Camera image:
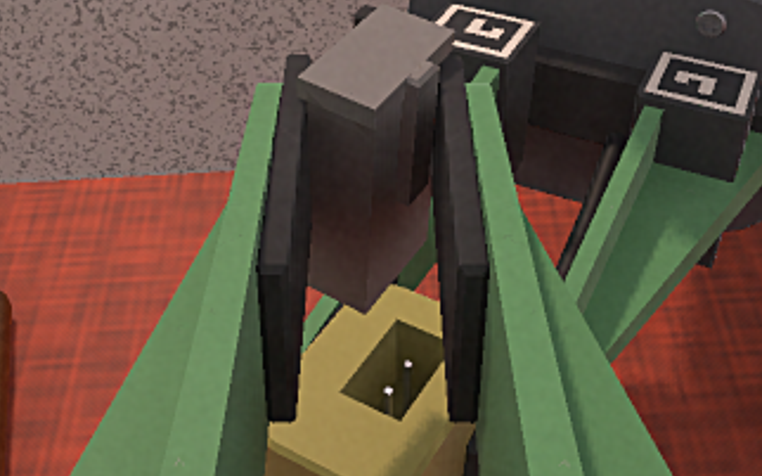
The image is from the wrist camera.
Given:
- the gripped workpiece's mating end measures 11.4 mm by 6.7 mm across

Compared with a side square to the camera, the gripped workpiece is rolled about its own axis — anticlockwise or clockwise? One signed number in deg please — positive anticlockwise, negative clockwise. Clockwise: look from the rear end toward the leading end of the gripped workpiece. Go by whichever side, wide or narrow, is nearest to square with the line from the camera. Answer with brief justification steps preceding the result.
Across its leading end, its midline runs from (338, 249) to (397, 278)
Square to the camera, that would run from (332, 261) to (401, 265)
So it's rolled about 30° clockwise
So: -30

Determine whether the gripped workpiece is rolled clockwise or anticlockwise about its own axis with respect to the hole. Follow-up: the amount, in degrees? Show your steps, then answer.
Across its leading end, its midline runs from (338, 249) to (397, 278)
Matched to the hole, that would run from (337, 249) to (397, 278)
So it's rolled about 1° clockwise
So: 1° clockwise

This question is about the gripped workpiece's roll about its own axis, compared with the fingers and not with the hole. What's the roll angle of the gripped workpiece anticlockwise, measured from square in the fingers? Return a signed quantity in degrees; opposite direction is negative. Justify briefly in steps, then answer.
Across its leading end, its midline runs from (338, 249) to (397, 278)
Square in the fingers, that would run from (332, 262) to (401, 264)
So it's rolled about 32° clockwise
So: -32

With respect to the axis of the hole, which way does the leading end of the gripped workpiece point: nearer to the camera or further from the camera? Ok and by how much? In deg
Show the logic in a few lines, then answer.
If it were straight, the gripped workpiece would be seen about 47° from end-on
It's seen about 43° from end-on
Its rear end leans 47 - 43 = 4° nearer to the camera, so its leading end points further from the camera
So: 4° further

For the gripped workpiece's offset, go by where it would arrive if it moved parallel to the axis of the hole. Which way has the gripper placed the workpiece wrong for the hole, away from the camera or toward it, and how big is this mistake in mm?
Toward the camera, 1.1 mm.

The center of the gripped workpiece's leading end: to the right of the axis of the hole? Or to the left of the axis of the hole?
left

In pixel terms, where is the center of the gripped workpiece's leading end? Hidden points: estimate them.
(367, 263)

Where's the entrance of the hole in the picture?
(398, 367)

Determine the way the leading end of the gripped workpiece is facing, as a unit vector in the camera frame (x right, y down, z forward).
[-0.04, 0.78, 0.62]

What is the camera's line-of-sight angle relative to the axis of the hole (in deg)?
41

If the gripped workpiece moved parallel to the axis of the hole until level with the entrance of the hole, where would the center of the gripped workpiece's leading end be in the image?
(368, 375)
